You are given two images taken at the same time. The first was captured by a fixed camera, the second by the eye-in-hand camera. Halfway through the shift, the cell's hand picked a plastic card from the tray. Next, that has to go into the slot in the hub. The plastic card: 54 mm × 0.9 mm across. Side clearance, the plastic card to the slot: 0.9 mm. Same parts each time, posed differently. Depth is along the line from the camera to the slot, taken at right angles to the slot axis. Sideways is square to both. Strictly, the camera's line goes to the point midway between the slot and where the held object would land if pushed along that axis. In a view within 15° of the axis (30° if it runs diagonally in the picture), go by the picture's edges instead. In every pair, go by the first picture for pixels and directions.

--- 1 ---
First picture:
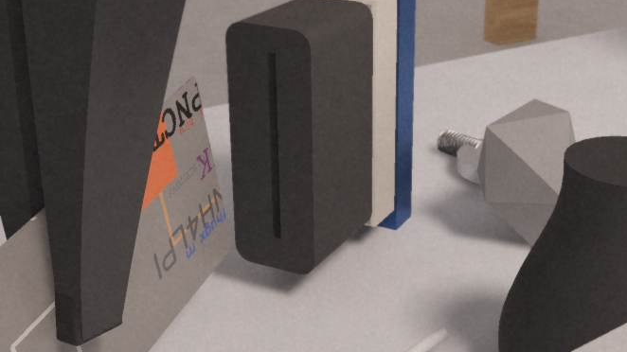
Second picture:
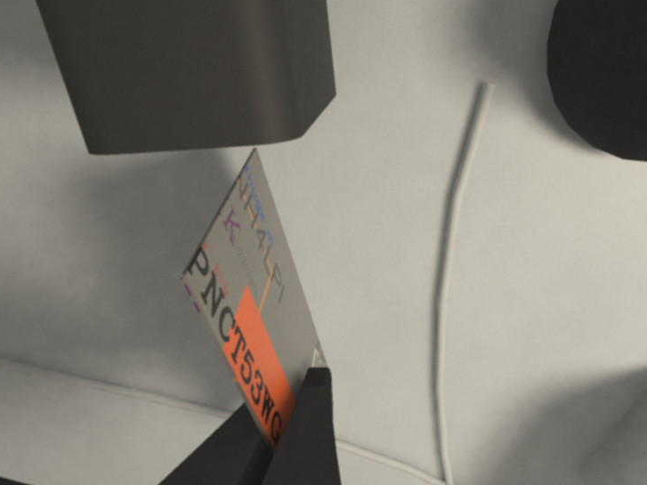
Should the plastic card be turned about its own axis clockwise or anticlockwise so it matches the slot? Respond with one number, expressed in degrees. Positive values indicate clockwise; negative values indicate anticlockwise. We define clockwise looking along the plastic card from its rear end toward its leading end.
+2

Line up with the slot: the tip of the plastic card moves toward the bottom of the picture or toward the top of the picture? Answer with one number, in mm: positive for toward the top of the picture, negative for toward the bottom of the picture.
-4.6
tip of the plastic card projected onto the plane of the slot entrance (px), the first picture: (245, 146)
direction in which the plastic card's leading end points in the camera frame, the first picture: [0.32, -0.48, 0.81]

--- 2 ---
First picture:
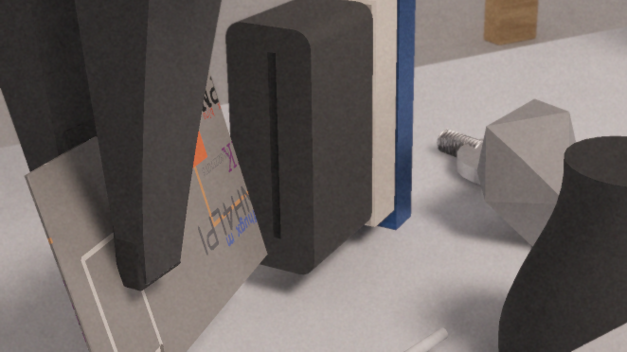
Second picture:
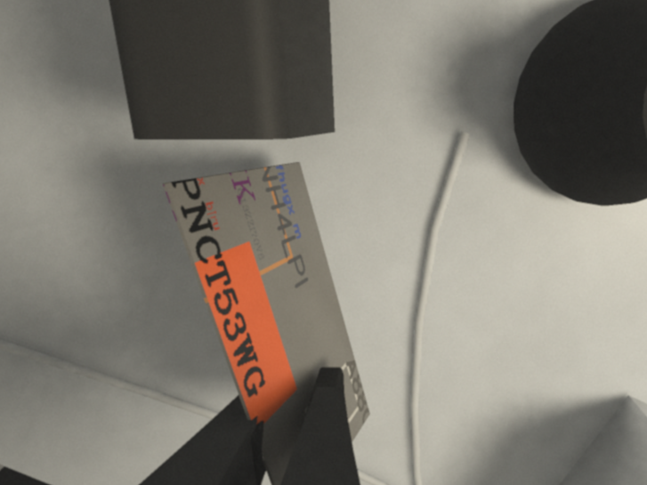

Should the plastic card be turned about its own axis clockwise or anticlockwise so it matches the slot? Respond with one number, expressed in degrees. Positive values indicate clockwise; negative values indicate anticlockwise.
+17

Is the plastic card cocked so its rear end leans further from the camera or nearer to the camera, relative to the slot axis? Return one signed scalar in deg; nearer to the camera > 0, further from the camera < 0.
+13
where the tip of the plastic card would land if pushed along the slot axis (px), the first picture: (254, 154)
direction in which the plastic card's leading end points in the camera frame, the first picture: [0.18, -0.27, 0.95]

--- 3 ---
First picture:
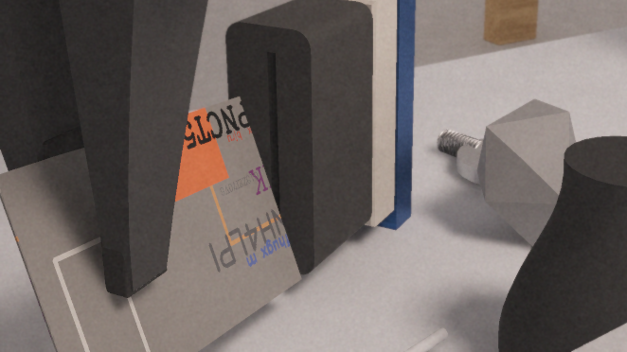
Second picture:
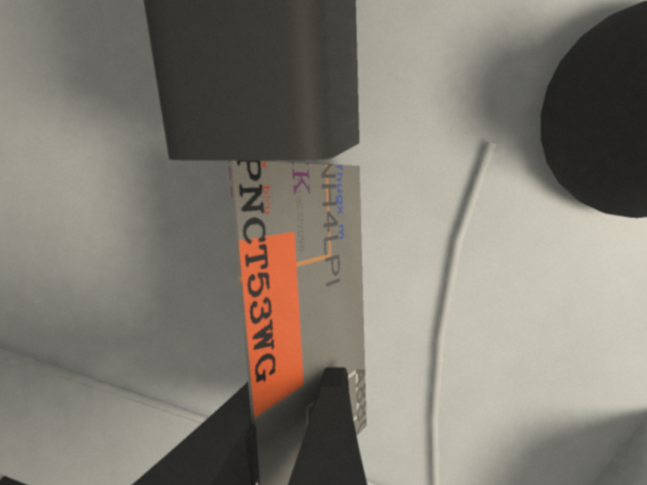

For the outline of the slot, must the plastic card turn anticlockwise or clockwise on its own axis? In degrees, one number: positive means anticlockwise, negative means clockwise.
-24

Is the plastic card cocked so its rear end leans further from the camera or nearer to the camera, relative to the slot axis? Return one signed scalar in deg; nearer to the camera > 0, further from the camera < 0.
+4

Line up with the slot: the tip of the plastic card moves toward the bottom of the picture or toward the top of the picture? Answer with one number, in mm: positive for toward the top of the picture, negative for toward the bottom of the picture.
+8.7
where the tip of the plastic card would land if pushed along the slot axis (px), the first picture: (277, 183)
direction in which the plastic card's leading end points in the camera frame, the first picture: [0.39, -0.20, 0.90]

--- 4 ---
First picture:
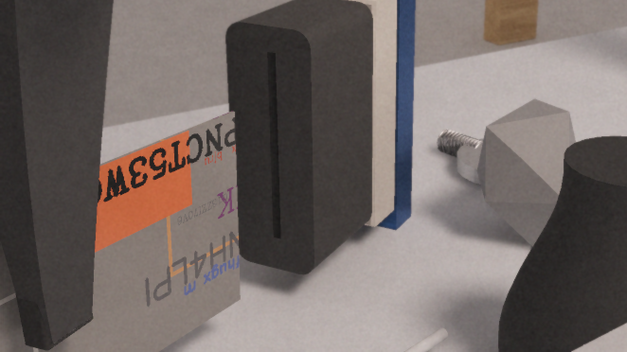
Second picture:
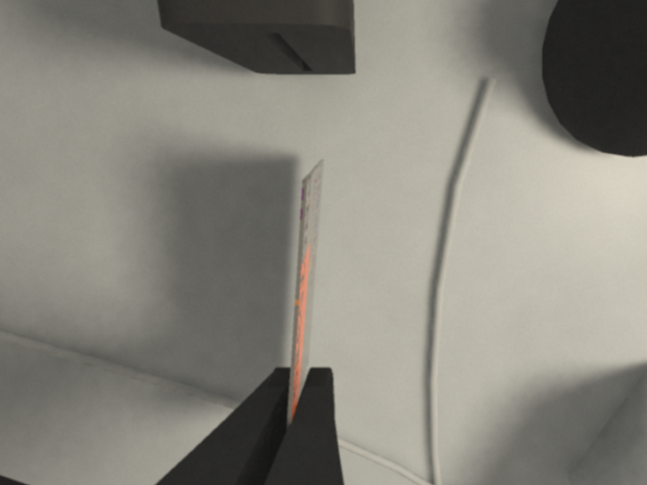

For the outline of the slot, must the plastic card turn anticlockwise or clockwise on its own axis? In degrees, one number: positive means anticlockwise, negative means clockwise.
+1

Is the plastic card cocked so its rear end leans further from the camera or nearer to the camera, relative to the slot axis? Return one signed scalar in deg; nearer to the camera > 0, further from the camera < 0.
-6

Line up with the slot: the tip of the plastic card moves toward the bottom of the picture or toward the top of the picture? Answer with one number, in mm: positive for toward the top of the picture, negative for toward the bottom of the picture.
+8.0
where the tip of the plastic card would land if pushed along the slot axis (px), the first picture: (282, 177)
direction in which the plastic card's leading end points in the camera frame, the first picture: [0.52, -0.28, 0.81]

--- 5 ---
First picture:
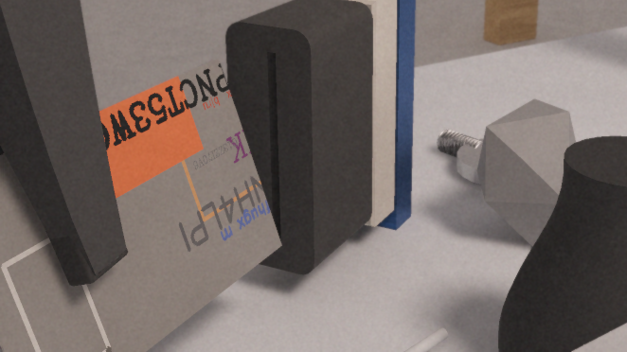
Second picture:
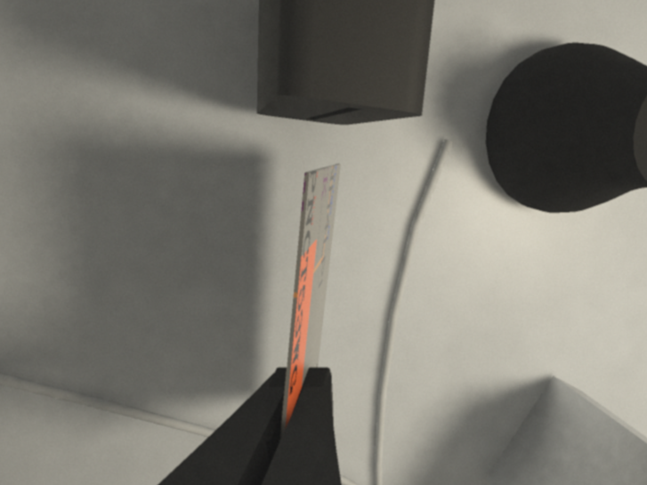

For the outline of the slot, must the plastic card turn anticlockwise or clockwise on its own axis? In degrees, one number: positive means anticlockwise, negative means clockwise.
-18

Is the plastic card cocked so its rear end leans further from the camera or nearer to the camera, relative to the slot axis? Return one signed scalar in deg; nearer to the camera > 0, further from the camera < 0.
-3

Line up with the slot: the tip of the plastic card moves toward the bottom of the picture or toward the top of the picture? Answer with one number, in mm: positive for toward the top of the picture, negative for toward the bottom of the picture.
-2.3
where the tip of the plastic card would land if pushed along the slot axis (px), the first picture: (274, 139)
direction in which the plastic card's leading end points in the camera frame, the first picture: [0.44, -0.33, 0.84]
